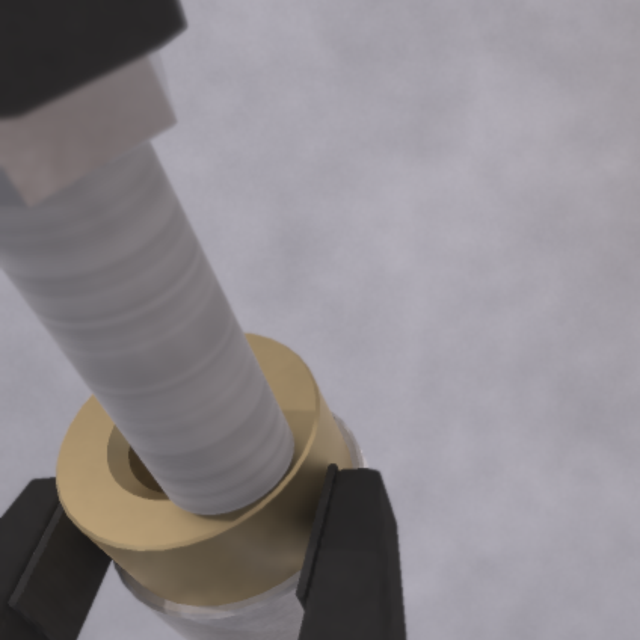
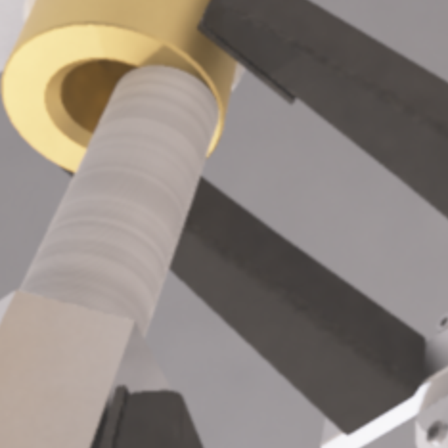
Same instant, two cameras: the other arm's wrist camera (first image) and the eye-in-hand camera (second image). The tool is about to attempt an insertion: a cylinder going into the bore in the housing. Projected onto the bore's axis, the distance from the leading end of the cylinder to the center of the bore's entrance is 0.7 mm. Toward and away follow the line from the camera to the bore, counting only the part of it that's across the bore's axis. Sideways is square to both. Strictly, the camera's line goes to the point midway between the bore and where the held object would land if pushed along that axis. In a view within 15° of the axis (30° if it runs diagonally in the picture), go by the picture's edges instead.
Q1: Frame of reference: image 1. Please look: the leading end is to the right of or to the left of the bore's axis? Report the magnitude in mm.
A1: 1.6 mm right
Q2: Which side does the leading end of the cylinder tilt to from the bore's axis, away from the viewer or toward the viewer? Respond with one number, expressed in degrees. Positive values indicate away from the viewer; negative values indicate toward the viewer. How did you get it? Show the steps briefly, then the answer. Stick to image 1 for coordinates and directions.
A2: If it were straight, the cylinder would be seen about 38° from end-on
It's seen about 42° from end-on
Its back end leans 42 - 38 = 4° away from the viewer, so its leading end points toward the viewer
=> -4
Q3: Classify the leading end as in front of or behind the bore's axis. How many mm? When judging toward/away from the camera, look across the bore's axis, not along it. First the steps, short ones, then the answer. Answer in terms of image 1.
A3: Image 1: leading end at [229, 458], bore at [190, 428]
Image 2: leading end at [167, 107], bore at [113, 109]
Let g be the gap along the axis, d the offset away from image 1's camera, and s the offset to the right in image 1
s ≈ 1.6 mm
In image 1 it looks -5.5 mm out along the axis: 0.65 g + 0.76 d - 0.01 s = -5.5
In image 2 it looks 6.9 mm across the axis (right is positive): -0.94 d - 0.35 s = 6.9
Solving: g = 0.8 mm, d = -7.9 mm
=> 7.9 mm in front
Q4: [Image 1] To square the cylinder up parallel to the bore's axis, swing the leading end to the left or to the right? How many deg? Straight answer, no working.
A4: 3° right
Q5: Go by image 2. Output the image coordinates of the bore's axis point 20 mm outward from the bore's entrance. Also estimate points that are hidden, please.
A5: [81, 206]
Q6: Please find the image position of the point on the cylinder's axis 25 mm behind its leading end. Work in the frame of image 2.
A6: [118, 225]
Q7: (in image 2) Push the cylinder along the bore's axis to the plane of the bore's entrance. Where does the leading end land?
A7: [167, 104]
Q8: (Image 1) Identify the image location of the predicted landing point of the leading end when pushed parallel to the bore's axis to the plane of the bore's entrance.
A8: [231, 461]
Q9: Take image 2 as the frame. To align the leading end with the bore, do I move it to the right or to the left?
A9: left
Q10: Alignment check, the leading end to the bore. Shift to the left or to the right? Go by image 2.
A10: left
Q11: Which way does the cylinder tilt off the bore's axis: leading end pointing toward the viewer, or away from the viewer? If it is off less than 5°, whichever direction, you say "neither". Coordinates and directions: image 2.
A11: neither
